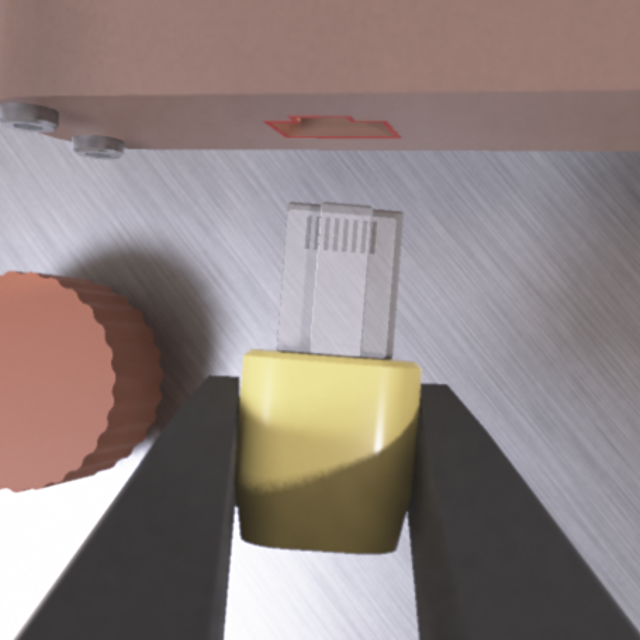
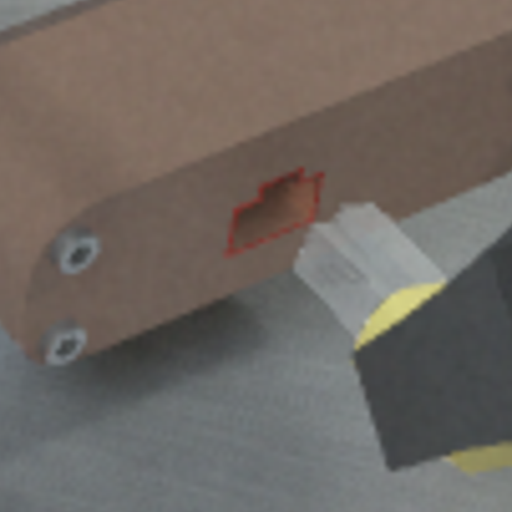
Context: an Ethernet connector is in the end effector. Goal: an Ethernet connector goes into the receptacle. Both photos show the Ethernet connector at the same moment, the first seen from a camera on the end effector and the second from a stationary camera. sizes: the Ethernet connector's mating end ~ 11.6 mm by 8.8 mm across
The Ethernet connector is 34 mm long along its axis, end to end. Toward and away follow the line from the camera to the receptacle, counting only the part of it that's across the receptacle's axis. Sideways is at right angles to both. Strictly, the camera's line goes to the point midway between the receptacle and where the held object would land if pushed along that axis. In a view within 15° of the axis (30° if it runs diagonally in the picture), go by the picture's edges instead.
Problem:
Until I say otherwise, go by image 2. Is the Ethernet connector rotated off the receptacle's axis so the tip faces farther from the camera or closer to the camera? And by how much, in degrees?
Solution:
1° farther

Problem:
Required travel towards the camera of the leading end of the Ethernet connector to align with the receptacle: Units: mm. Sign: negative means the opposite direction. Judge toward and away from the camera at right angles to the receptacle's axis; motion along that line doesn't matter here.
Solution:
-0.6

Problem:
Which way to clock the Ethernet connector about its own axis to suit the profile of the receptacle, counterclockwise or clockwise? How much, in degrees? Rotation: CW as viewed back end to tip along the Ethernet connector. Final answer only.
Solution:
17° counterclockwise

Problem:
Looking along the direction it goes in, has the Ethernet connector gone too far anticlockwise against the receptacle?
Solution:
No
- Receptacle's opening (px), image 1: [333, 129]
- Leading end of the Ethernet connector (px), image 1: [344, 210]
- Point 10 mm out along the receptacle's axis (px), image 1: [328, 223]
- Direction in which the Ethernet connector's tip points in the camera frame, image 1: [0.08, -1.00, 0.02]
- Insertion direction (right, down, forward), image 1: [0.05, -1.00, 0.03]
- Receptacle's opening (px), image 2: [274, 214]
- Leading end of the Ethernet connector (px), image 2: [338, 240]
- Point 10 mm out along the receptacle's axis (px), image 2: [326, 267]
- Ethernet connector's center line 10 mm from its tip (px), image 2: [389, 294]
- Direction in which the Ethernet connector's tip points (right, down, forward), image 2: [-0.49, -0.63, 0.60]
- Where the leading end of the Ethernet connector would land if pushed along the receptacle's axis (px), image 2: [292, 193]
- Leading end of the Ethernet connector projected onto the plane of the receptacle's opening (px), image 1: [348, 124]
